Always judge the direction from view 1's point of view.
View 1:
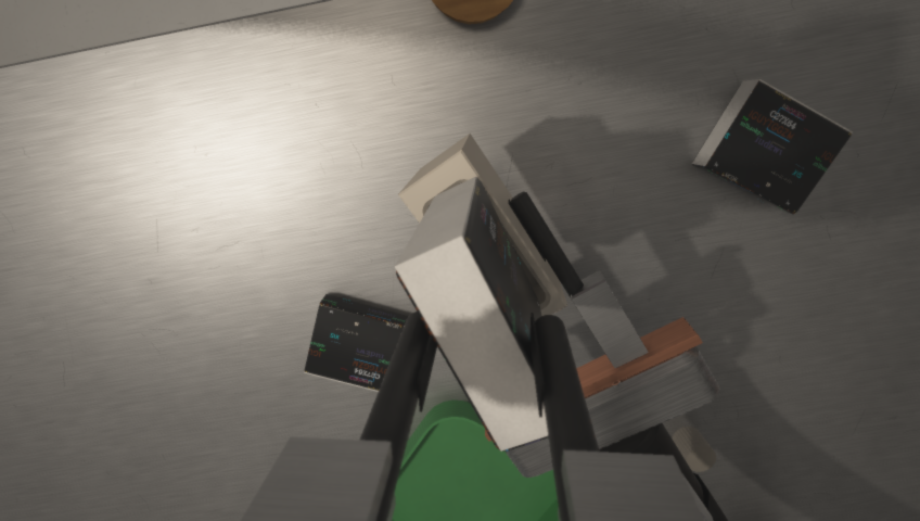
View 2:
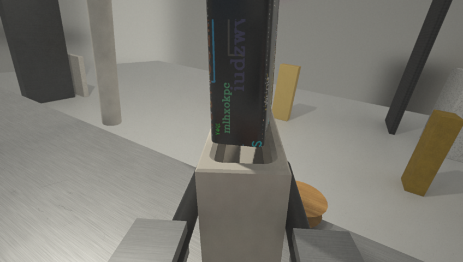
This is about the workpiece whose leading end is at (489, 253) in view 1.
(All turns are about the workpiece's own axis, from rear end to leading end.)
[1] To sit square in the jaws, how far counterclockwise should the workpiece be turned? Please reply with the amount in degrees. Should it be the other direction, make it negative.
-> -26
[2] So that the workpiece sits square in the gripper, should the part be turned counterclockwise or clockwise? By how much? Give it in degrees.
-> Clockwise, 26°
